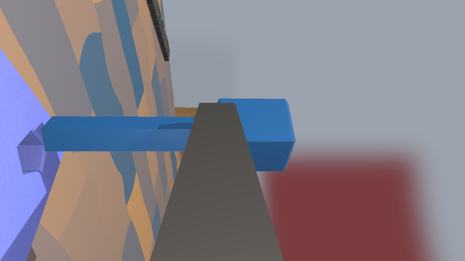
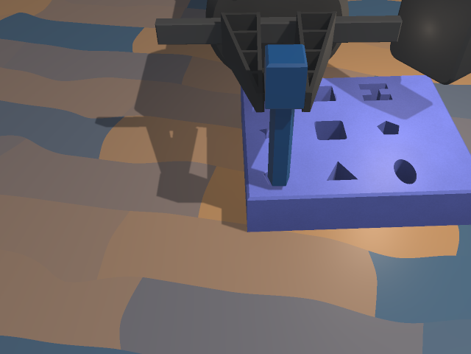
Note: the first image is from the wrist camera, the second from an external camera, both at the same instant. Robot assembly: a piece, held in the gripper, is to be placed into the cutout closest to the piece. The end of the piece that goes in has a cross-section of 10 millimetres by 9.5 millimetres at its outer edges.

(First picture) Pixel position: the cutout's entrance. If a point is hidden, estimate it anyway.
[33, 153]
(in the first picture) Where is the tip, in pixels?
[51, 135]
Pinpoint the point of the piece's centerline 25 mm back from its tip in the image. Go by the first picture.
[144, 135]
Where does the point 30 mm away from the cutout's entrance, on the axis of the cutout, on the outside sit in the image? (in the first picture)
[148, 153]
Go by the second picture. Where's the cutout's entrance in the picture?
[276, 175]
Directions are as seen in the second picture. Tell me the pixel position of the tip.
[278, 179]
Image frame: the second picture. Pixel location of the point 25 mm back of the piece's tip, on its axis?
[281, 137]
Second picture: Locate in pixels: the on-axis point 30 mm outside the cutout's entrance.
[279, 125]
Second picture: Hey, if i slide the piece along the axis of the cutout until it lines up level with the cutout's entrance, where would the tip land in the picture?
[278, 184]
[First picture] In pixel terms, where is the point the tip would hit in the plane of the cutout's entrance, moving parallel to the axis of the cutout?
[39, 135]
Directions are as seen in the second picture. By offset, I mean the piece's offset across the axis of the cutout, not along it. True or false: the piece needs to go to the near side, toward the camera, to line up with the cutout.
False
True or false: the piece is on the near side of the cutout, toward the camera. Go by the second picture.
True
